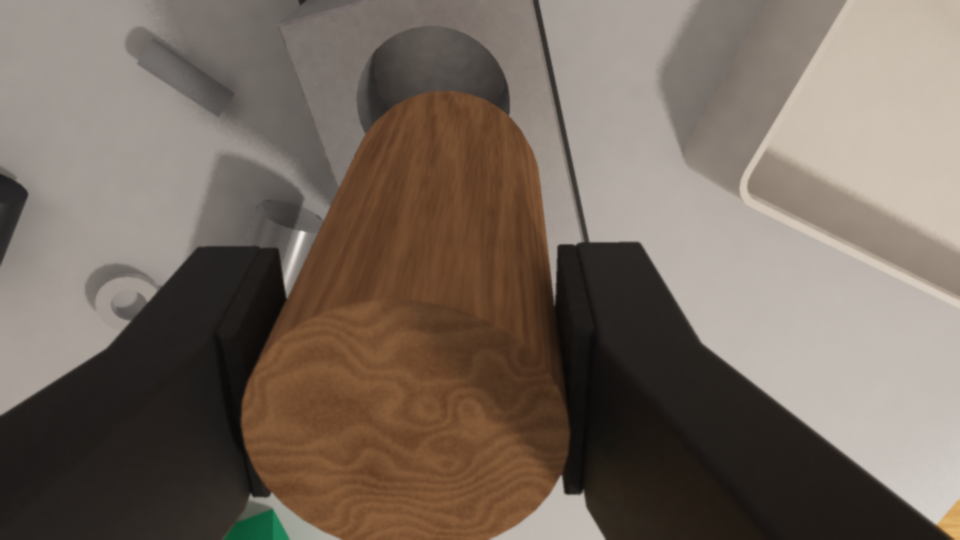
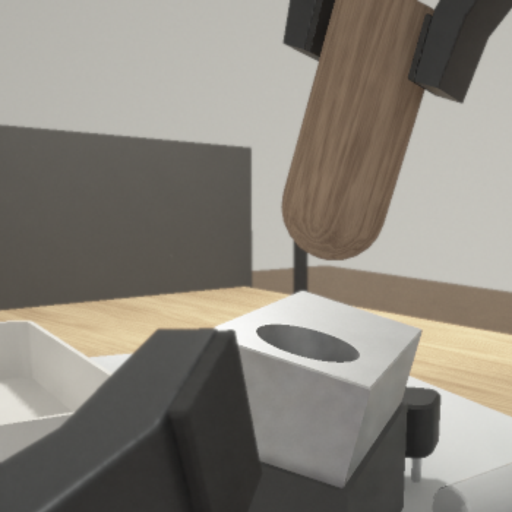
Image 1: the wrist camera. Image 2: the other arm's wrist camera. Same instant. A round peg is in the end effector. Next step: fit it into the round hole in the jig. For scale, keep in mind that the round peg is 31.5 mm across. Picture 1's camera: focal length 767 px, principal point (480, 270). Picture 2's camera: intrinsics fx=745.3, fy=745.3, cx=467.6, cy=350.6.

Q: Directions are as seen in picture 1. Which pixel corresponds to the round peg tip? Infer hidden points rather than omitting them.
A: (450, 154)
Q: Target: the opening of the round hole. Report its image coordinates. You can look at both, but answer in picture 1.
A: (433, 105)
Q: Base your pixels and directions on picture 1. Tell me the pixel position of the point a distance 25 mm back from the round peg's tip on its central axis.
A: (441, 211)
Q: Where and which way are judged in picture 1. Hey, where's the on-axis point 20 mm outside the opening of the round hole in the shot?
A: (427, 134)
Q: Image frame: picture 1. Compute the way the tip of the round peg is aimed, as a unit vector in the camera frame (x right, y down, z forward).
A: [0.02, -0.49, 0.87]
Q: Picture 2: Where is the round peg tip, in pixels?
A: (320, 256)
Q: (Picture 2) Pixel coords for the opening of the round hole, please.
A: (308, 342)
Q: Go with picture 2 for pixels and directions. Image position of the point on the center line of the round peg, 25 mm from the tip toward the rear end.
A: (342, 178)
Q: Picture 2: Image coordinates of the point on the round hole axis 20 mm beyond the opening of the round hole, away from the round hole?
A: (324, 282)
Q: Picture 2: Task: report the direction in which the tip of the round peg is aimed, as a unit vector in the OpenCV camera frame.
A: [-0.32, 0.92, 0.22]
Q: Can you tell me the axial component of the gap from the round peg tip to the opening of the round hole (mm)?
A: 26.7
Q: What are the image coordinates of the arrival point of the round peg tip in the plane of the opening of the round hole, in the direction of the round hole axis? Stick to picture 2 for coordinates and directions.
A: (299, 336)
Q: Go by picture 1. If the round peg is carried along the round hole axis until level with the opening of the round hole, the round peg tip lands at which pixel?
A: (455, 113)
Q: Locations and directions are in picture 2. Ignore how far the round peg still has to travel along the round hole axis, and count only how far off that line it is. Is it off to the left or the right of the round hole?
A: left
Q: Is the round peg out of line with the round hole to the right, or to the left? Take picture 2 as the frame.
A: left
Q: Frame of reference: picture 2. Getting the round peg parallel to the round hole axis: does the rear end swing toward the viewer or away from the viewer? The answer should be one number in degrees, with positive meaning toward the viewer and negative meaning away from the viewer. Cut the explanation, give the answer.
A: 0.3
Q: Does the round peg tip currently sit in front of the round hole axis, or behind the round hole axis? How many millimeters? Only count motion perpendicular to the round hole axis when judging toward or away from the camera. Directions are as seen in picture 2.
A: 3.8 mm behind
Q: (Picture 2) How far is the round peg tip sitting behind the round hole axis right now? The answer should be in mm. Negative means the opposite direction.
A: 3.8
